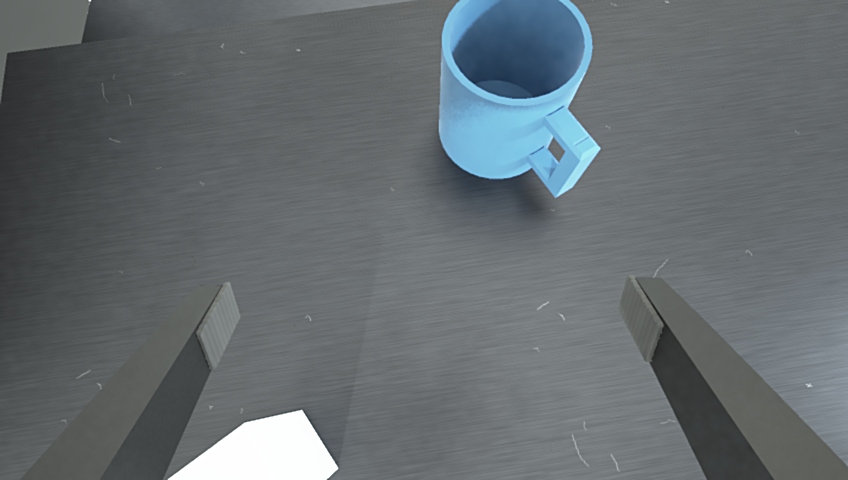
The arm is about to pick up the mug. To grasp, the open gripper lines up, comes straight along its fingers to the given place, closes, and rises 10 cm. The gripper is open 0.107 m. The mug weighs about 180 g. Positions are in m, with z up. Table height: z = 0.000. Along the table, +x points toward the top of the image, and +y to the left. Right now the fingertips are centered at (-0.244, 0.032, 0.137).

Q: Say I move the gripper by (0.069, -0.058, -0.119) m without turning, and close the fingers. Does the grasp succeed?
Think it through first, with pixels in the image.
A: Open fingertips: (436, 212) and (626, 209)
Their height above the table: 0.018 m
Way in: clear.
Between the pads: nothing. They close 0.005 m to the side of it.
Answer: No.

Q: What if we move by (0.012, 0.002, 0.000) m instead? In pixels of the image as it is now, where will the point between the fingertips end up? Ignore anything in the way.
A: (421, 253)

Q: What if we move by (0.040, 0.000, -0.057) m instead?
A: (428, 224)

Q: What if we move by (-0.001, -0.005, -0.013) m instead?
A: (443, 306)

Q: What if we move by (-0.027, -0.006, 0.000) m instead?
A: (451, 397)
